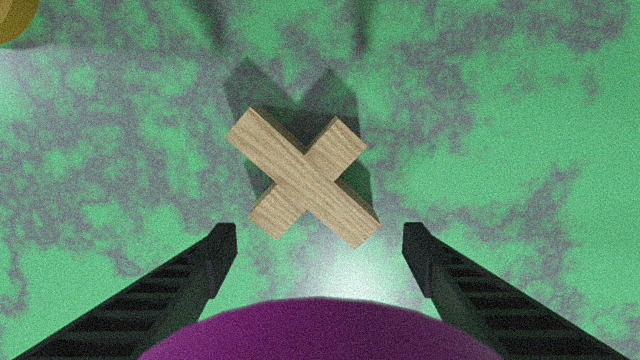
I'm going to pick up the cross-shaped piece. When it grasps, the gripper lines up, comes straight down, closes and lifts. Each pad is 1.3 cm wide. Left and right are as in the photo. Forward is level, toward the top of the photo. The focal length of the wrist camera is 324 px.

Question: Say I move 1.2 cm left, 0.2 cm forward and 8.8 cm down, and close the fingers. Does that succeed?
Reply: Yes
